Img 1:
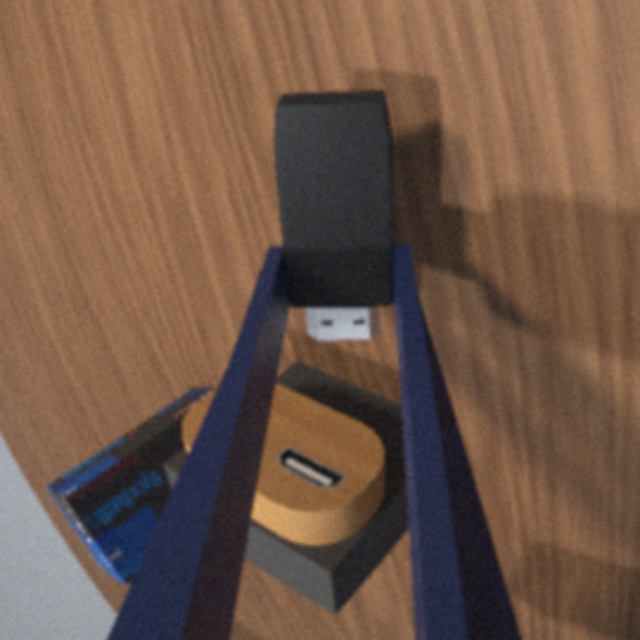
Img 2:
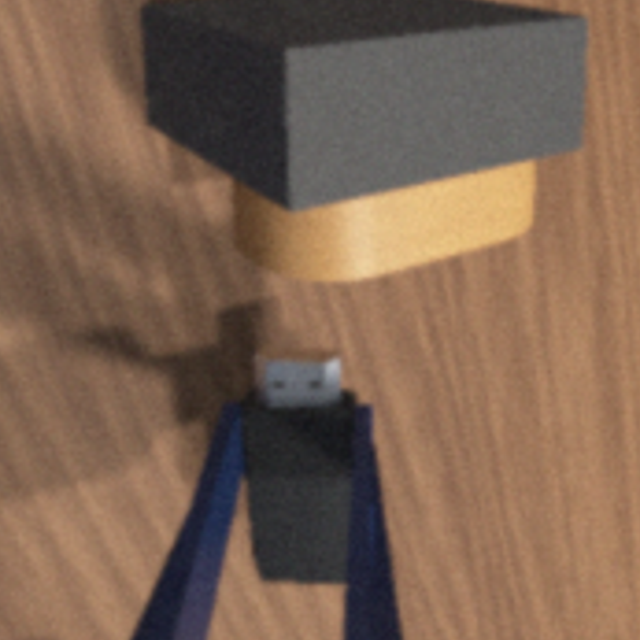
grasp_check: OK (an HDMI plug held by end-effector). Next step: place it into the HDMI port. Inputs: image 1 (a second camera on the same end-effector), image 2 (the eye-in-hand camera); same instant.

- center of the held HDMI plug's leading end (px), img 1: x=344, y=333
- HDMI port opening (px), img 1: x=308, y=469
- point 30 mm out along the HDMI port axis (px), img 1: x=294, y=356
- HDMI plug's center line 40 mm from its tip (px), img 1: x=334, y=138
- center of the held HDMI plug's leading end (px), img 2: x=296, y=355
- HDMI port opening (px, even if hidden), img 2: x=337, y=248
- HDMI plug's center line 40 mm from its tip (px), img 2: x=306, y=541
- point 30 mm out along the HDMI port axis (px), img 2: x=341, y=427
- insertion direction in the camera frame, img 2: [0.00, -0.97, -0.25]
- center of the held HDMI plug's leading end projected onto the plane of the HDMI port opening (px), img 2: x=291, y=214
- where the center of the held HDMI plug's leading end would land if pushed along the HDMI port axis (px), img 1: x=349, y=422
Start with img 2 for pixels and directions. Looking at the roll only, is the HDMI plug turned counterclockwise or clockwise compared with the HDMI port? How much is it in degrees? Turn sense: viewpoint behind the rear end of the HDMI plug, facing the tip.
counterclockwise, 34.0 degrees
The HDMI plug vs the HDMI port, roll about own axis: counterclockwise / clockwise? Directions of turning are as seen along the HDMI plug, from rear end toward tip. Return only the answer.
counterclockwise
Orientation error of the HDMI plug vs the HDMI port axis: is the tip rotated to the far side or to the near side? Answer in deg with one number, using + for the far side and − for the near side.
0.0
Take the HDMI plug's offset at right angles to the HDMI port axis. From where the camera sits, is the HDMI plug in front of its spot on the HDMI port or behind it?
behind
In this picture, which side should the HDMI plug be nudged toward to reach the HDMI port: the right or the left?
It should be nudged toward the right.
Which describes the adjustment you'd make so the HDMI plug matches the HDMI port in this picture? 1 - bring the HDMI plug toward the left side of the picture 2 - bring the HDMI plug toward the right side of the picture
2
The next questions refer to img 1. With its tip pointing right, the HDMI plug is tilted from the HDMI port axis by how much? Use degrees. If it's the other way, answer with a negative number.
0.0
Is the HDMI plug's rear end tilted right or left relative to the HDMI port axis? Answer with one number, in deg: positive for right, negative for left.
0.0
